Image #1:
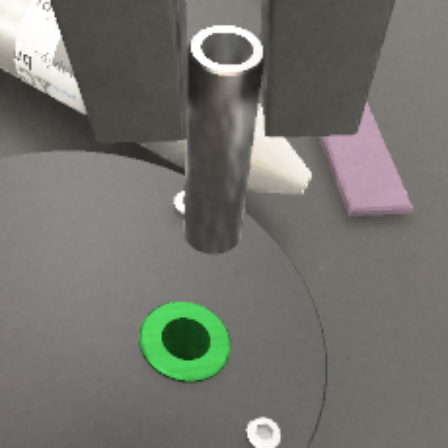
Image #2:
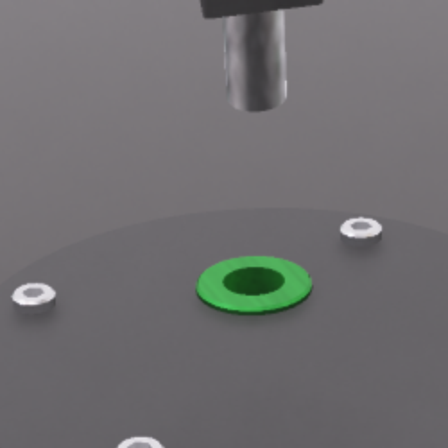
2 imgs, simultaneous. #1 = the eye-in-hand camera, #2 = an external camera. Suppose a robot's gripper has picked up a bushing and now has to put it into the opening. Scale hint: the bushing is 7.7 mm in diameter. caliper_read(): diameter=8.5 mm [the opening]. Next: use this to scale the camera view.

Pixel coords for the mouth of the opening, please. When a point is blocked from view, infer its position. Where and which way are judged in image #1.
[186, 338]
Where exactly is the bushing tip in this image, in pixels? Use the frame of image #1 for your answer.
[212, 231]
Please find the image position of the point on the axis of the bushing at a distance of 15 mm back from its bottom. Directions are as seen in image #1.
[220, 135]
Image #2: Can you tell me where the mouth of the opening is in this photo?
[253, 281]
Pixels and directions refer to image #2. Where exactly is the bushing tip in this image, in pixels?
[256, 96]
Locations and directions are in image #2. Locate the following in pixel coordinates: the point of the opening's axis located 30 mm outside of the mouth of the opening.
[249, 71]
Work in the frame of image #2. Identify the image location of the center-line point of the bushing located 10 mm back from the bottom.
[253, 26]
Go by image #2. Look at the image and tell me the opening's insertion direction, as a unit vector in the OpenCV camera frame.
[0.05, 0.84, 0.53]
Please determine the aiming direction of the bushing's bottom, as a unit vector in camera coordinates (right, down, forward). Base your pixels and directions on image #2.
[0.08, 0.76, 0.65]
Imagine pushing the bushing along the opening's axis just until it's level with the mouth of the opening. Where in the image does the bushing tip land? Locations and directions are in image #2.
[260, 283]
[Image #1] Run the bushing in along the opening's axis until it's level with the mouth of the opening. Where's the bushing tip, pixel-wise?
[180, 342]
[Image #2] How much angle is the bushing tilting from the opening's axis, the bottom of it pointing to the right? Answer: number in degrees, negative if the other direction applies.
1
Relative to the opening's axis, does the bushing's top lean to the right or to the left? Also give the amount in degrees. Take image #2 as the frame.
1° left
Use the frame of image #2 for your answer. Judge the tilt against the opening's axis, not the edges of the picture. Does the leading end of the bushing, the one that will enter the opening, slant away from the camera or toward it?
away
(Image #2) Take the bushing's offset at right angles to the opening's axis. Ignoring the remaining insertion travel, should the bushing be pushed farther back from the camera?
Yes.
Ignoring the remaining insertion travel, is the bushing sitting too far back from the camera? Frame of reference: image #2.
No.
